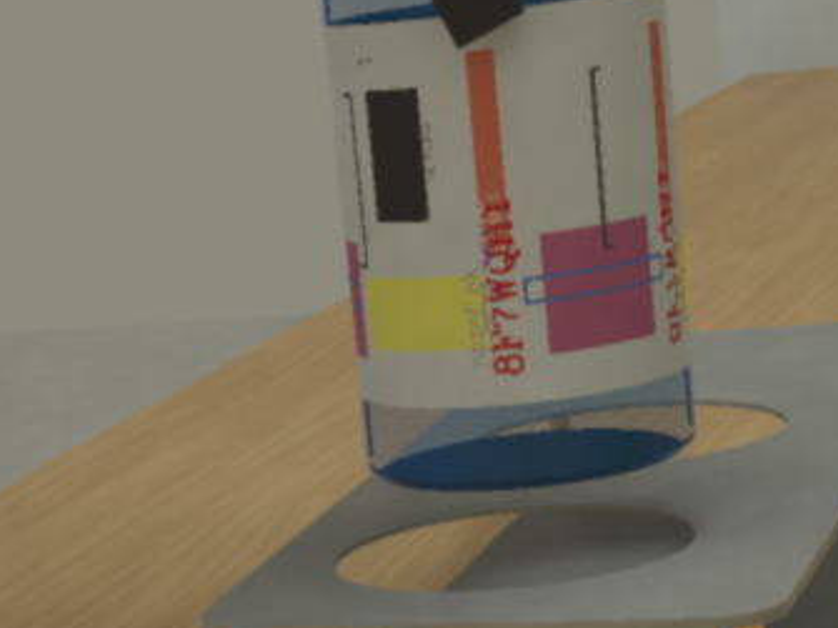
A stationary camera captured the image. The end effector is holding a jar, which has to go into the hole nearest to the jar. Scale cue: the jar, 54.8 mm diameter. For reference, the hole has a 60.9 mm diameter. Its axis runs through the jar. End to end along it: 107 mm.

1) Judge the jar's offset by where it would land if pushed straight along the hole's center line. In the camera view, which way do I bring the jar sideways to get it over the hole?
To the left
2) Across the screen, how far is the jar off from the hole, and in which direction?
4.2 mm to the right
